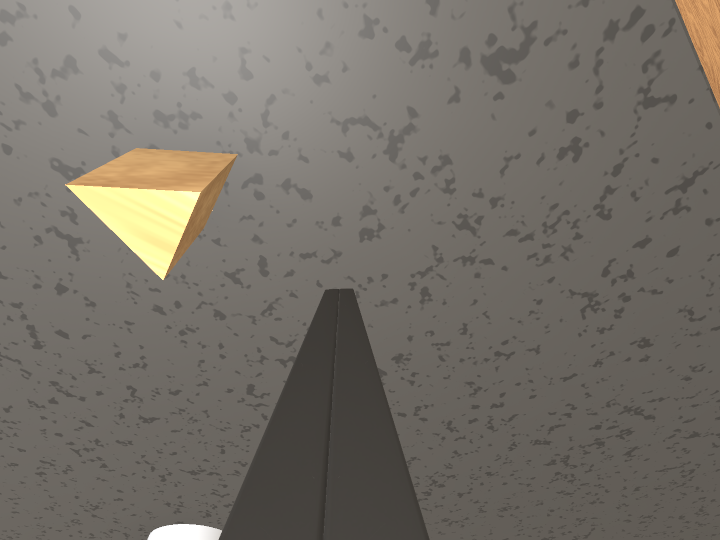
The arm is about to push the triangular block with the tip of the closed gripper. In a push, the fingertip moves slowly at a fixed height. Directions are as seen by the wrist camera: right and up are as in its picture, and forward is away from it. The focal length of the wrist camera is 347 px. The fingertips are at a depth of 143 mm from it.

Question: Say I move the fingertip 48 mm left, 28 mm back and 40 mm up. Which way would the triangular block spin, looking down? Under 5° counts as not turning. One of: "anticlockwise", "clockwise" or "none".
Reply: anticlockwise

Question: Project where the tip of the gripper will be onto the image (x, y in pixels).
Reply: (191, 183)

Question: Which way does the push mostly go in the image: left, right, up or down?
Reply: left

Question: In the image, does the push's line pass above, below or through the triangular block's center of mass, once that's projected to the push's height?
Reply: Above it
